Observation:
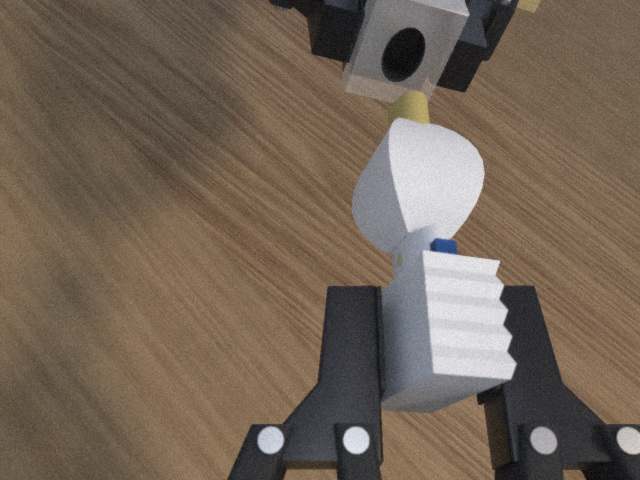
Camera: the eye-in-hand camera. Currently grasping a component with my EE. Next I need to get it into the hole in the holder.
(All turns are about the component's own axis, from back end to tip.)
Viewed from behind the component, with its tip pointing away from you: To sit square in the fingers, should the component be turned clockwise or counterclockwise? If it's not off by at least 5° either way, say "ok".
counterclockwise
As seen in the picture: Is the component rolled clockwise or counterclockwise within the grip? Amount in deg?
clockwise, 17°
